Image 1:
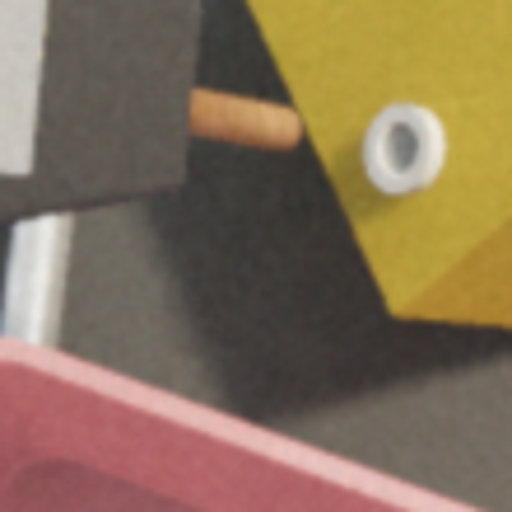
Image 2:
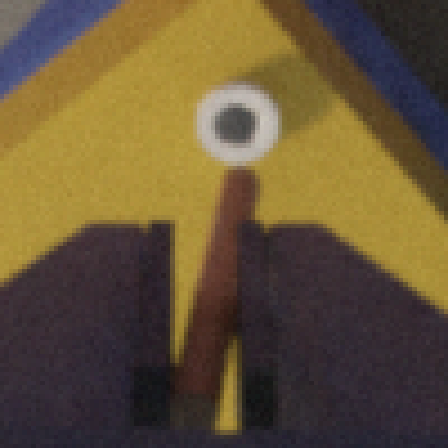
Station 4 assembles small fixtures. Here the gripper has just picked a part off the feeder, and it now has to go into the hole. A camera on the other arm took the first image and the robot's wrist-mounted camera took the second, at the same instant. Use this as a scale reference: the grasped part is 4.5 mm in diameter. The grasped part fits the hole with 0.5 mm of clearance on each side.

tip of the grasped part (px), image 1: (283, 129)
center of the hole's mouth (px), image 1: (397, 148)
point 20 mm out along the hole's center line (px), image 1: (277, 127)
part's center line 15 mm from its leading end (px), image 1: (194, 111)
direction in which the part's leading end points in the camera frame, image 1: [0.52, 0.02, 0.85]
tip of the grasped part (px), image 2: (240, 185)
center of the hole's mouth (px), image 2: (237, 125)
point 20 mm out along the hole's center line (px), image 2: (241, 189)
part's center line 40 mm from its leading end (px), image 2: (200, 373)
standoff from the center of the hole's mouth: 19 mm
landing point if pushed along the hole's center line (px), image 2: (237, 124)
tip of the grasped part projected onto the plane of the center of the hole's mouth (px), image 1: (397, 150)

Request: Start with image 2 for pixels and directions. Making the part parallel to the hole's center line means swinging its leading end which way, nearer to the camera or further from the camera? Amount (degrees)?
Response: further, 0.2°

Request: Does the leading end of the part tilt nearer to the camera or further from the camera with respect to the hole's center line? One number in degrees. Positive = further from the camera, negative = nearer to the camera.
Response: -0.2

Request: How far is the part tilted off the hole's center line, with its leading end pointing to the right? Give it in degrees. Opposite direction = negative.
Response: 6.1

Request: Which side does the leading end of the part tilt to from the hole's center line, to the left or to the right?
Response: right
